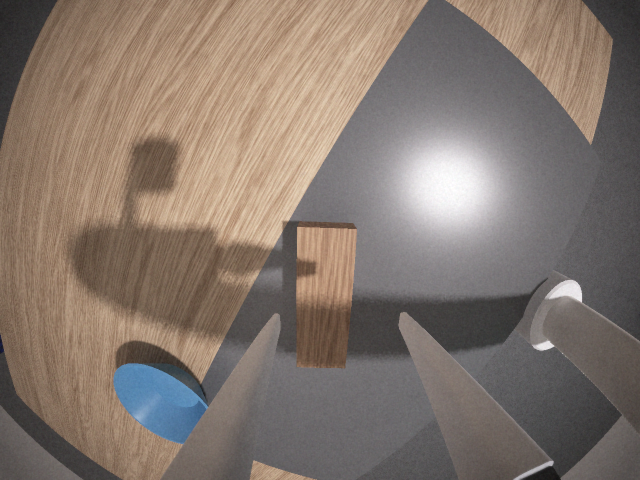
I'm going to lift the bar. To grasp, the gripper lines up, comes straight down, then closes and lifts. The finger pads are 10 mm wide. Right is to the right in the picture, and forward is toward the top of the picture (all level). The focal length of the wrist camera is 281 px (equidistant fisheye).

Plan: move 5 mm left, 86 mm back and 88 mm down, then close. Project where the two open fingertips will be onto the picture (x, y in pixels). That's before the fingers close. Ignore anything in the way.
[293, 353] and [358, 353]

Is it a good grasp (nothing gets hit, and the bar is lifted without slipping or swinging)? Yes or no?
Yes

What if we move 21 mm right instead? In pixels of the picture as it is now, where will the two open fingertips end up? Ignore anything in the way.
[323, 321] and [437, 316]

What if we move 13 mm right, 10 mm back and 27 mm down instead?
[309, 313] and [407, 311]
